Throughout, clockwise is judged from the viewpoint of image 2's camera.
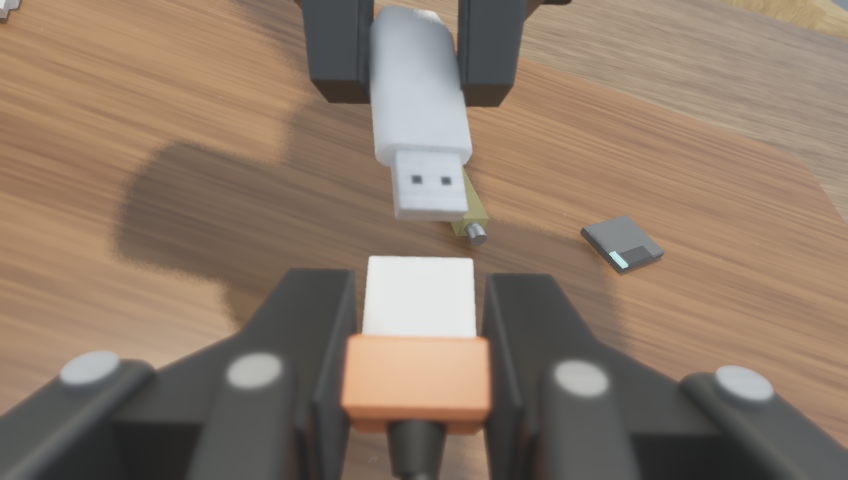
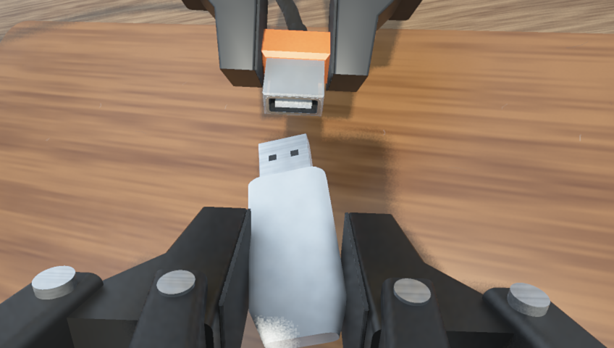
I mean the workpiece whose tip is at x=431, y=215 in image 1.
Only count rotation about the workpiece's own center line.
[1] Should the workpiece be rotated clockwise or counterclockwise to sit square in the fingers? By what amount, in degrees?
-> clockwise, 14°
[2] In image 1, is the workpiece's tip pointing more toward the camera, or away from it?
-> toward
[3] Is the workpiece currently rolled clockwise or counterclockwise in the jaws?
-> counterclockwise
